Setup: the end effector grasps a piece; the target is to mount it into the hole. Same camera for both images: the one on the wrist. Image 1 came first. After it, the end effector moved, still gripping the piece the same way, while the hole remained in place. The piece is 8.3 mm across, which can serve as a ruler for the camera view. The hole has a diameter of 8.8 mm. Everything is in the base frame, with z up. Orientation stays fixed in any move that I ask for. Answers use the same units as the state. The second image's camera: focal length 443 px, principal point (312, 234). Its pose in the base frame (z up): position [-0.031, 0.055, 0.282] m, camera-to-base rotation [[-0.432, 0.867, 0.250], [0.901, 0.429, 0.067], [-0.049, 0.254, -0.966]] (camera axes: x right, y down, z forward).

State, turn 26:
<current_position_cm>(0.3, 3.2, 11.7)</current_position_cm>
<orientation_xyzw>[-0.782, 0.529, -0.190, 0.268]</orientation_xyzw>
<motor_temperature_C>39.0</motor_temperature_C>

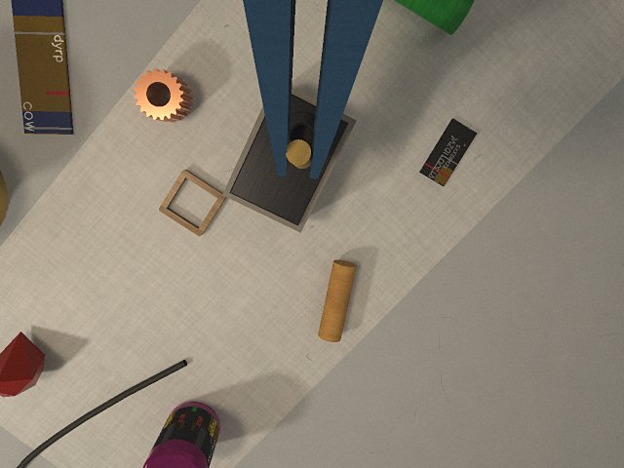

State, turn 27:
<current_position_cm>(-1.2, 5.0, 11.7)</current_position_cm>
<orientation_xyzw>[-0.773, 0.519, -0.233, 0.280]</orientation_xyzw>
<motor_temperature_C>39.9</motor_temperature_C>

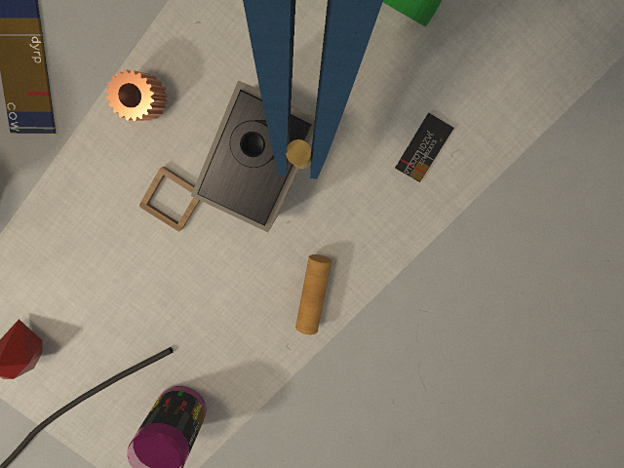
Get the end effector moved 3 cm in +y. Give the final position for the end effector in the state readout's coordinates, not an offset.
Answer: (-1.2, 8.0, 11.7)
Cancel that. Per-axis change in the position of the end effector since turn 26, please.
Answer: (-1.5, 1.8, 0.0)
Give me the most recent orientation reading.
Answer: [-0.773, 0.519, -0.233, 0.280]
